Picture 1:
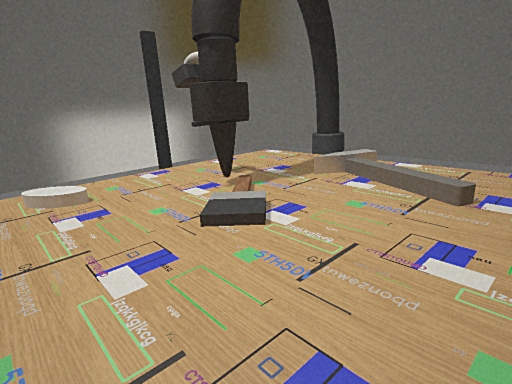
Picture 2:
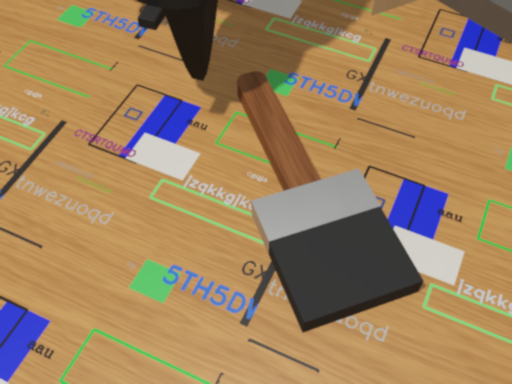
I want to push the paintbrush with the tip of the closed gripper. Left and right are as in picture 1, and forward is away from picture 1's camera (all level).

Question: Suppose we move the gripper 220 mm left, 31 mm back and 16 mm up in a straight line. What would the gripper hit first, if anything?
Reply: Nothing
